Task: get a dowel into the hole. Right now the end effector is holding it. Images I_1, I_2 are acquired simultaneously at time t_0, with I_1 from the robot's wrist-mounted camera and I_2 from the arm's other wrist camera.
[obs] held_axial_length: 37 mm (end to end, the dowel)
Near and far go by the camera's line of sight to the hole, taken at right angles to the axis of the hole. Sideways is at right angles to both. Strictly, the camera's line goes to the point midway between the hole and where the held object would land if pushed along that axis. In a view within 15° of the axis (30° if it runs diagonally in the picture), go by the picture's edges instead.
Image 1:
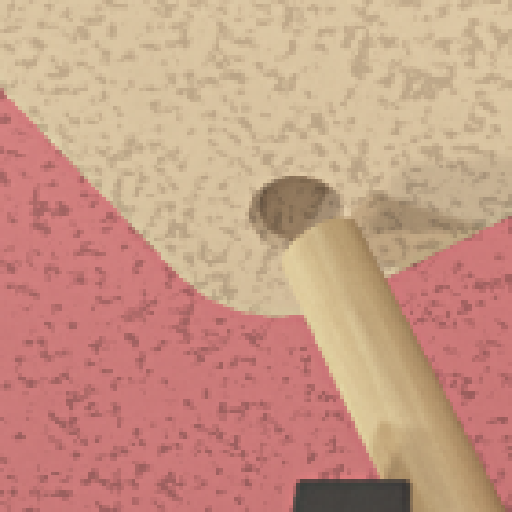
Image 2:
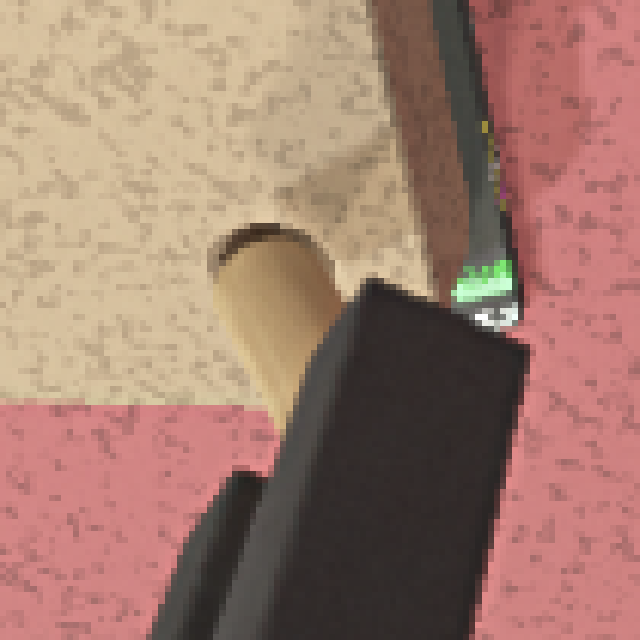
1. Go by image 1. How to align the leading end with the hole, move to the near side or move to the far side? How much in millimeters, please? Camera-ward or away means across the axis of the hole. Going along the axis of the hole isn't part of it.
far side, 0.7 mm
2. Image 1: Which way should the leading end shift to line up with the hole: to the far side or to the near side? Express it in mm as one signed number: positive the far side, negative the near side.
0.7
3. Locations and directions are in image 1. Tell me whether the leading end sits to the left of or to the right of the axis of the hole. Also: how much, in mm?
right, 2.5 mm
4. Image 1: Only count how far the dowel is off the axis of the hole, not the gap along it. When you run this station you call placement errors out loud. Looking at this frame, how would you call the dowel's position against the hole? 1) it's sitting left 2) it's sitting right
2
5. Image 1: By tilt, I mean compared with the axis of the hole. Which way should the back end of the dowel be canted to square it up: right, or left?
It should be canted left.
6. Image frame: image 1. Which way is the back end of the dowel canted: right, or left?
It's canted right.
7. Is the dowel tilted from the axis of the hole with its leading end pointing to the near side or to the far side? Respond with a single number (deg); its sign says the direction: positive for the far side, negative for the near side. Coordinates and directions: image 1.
-13
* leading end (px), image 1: x=320, y=245
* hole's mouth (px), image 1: x=300, y=215
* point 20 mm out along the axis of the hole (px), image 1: x=273, y=380
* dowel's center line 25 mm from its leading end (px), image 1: x=437, y=484
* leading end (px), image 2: x=270, y=289
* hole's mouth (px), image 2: x=275, y=272
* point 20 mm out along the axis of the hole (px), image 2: x=202, y=463
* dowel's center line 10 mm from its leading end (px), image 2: x=302, y=343
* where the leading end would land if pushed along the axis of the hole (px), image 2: x=285, y=251
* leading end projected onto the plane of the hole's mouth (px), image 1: x=324, y=214
